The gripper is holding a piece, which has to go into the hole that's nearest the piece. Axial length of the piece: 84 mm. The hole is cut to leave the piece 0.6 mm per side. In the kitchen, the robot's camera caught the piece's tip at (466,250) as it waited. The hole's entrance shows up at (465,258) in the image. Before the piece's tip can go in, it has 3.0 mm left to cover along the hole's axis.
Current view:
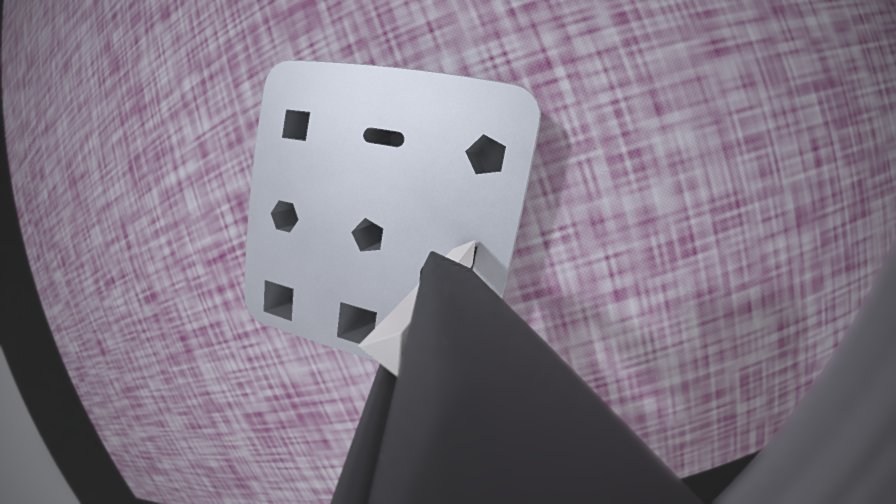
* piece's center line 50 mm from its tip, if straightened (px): (433,292)
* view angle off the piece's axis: 15°
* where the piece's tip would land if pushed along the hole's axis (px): (468,249)
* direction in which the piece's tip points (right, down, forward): [0.22, -0.21, 0.95]
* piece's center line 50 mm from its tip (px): (433,292)
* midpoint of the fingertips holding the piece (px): (433,293)
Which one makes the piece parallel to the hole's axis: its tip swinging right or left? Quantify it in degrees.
0°
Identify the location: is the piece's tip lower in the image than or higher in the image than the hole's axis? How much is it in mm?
higher, 3.6 mm
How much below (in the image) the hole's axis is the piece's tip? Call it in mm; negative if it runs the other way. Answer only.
-3.6
